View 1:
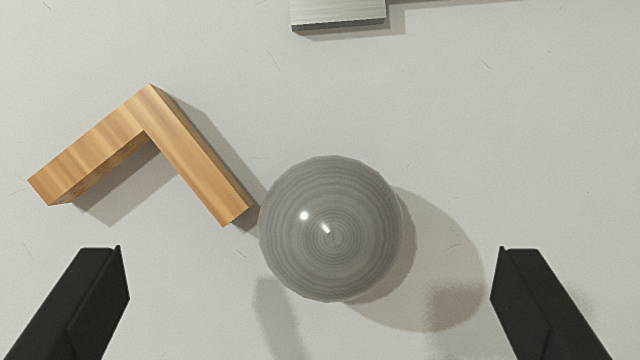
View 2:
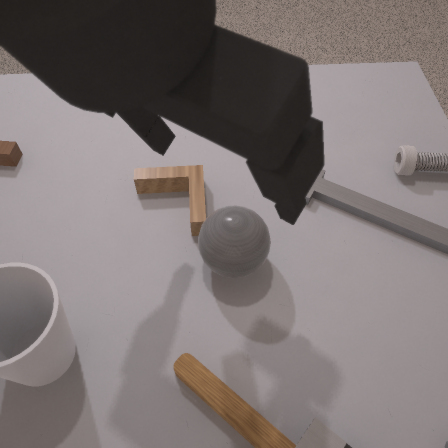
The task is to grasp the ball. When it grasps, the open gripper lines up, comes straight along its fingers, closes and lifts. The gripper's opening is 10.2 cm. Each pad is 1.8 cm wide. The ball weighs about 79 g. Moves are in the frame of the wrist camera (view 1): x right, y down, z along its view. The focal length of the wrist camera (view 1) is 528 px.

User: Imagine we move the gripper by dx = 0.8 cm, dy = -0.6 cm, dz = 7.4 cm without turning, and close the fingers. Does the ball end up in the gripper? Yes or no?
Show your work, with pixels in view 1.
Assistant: Open fingertips: (209, 227) and (454, 228)
Their height above the table: 4.2 cm
Way in: clear.
The fingers overlap it by 2.3 cm from their tips.
Width at the pads: 6.0 cm
Once gripped, the pads press on it about 10° from head-on.
Weight: about 79 g
Center of mass: (330, 228)
The pads can hold that.
Answer: Yes
